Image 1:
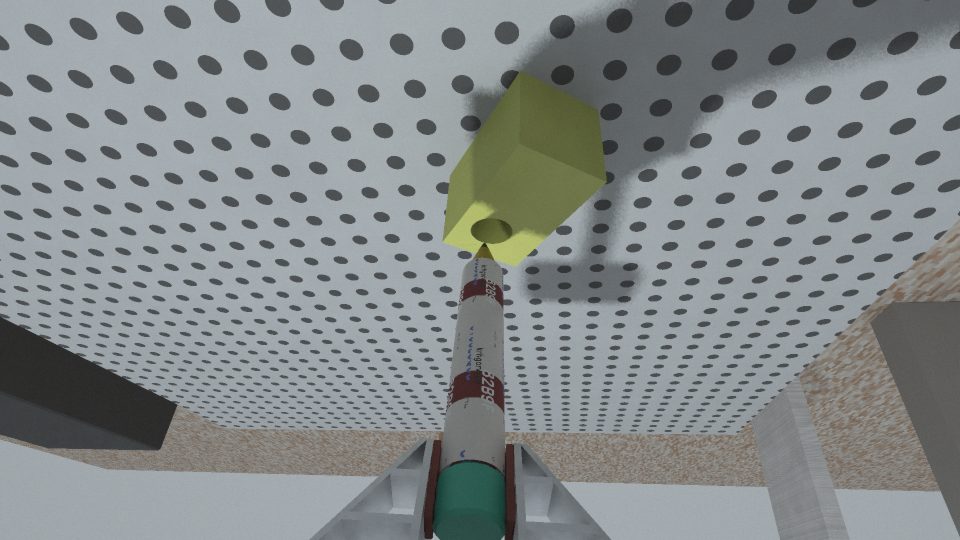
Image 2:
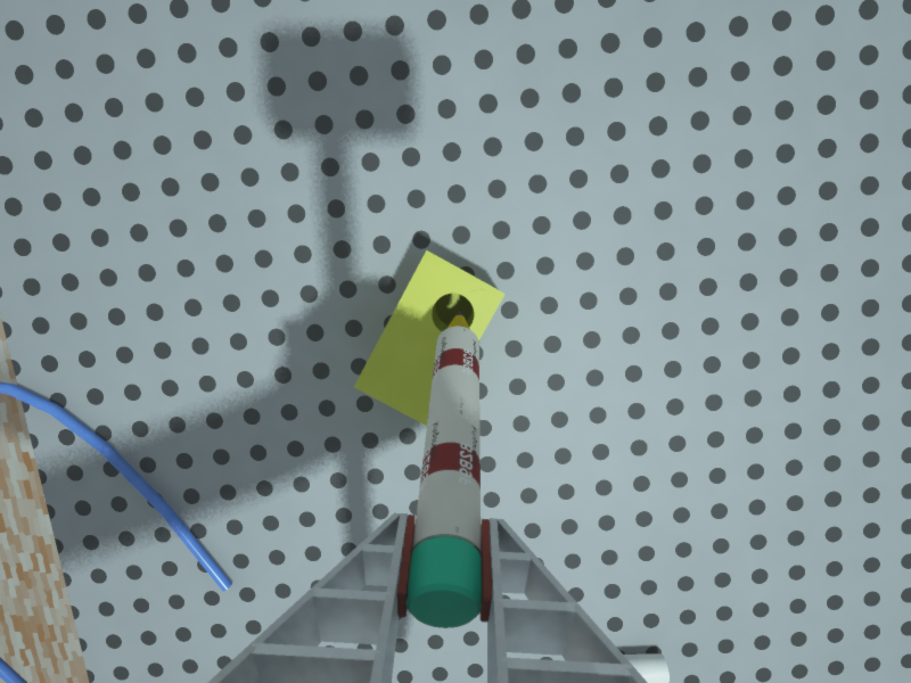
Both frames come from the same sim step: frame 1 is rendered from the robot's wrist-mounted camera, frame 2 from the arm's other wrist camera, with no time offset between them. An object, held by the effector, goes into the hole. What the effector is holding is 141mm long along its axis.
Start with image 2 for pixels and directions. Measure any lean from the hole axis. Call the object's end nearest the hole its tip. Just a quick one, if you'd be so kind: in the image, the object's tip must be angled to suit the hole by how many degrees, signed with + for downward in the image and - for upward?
+24°
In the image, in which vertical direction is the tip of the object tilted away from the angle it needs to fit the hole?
Up
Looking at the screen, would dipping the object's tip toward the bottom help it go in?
Yes
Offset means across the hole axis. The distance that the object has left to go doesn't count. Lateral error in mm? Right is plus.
3.2 mm
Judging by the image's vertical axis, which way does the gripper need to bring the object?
Down
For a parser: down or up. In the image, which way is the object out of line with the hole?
up
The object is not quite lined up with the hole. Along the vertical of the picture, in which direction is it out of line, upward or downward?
Upward
